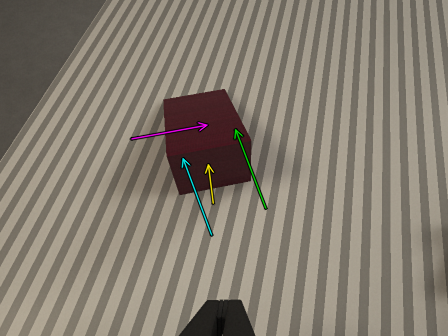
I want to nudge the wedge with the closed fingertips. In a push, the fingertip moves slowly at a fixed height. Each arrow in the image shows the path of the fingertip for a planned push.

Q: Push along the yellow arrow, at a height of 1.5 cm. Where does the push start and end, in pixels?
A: From (213, 203) to (208, 164)

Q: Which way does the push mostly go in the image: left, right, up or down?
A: up

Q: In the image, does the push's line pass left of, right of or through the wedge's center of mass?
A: Through it

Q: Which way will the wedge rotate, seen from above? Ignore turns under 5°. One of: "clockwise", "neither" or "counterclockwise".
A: neither
